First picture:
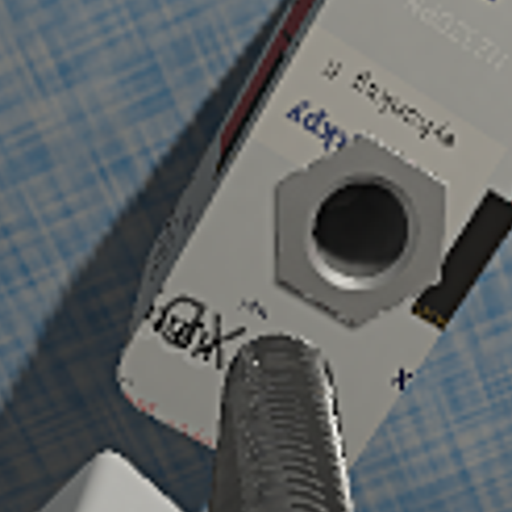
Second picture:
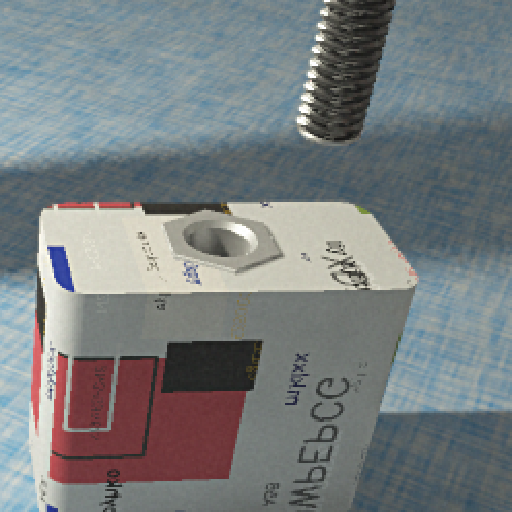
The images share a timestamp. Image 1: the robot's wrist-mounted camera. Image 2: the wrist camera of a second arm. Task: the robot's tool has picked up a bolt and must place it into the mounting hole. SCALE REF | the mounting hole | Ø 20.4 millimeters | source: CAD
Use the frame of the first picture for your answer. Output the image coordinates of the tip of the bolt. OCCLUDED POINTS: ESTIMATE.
[278, 382]
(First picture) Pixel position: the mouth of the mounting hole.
[361, 233]
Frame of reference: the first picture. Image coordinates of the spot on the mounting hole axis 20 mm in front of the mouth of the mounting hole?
[373, 255]
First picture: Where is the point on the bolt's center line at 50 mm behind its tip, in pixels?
[280, 498]
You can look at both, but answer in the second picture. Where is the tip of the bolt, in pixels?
[327, 132]
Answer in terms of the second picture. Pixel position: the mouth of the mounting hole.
[220, 237]
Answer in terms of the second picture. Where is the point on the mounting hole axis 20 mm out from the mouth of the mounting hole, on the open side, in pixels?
[229, 182]
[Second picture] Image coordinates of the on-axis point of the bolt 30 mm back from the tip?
[351, 36]
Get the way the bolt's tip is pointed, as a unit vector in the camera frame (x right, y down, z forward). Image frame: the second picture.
[-0.06, 0.80, 0.60]
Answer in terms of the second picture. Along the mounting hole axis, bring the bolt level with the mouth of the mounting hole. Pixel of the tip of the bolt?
[302, 248]
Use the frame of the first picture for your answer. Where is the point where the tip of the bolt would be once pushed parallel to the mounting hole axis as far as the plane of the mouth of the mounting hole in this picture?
[270, 318]
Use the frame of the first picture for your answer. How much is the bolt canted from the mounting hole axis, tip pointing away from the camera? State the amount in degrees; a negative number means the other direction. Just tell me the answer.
2
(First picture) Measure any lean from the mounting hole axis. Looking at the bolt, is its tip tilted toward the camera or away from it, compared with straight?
away
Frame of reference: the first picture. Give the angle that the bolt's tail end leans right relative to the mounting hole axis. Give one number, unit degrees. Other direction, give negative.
-2
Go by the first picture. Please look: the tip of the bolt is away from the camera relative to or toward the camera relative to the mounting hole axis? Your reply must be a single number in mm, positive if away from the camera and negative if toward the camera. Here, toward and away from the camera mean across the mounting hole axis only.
11.9
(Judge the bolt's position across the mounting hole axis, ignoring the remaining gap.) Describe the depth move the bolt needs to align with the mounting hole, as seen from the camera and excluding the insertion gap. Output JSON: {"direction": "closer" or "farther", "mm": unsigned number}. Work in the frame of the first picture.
{"direction": "closer", "mm": 11.9}
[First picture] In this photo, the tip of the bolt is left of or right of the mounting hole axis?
Left
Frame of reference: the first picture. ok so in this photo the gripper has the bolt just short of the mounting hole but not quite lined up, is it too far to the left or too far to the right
too far to the left
